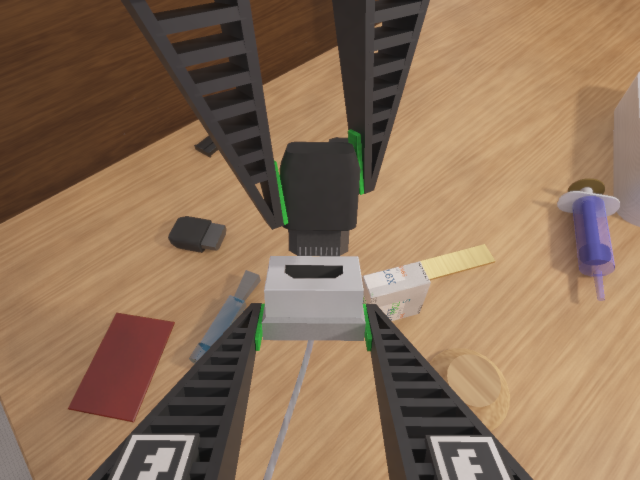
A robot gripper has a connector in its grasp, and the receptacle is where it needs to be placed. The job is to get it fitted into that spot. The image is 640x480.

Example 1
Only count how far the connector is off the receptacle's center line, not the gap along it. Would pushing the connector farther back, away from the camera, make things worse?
No
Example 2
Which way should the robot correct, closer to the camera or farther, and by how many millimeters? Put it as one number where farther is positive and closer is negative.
+2.0 mm
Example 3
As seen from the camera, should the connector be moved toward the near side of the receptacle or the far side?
far
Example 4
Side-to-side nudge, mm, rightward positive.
-1.5 mm
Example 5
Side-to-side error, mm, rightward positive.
1.5 mm
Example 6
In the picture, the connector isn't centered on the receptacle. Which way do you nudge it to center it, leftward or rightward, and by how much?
Leftward, 1.5 mm
